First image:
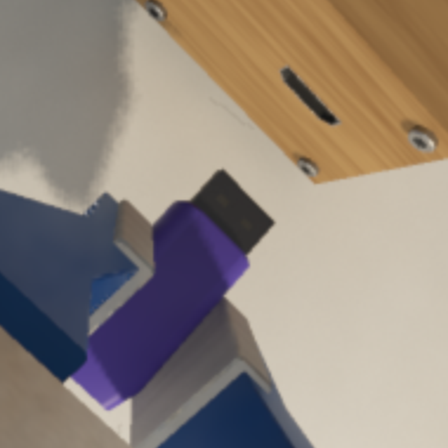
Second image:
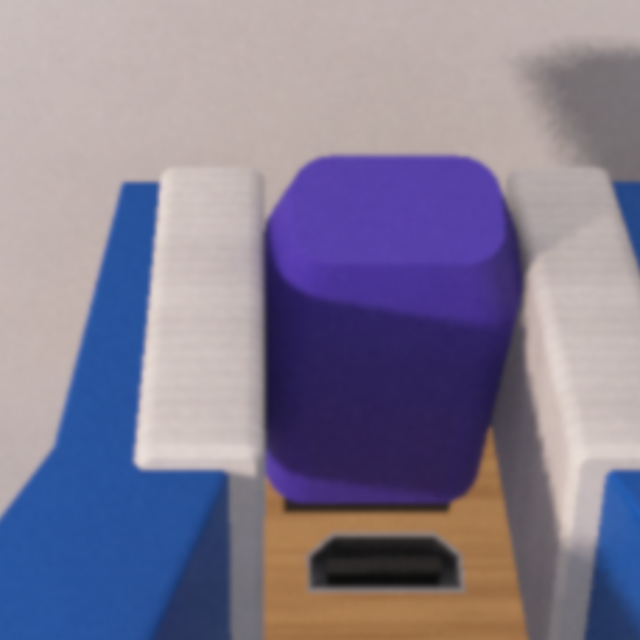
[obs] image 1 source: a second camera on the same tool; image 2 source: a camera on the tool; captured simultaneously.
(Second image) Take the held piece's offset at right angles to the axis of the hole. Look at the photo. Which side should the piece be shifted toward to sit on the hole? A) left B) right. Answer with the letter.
B
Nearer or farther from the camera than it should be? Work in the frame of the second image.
nearer
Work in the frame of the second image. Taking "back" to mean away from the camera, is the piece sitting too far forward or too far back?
too far forward
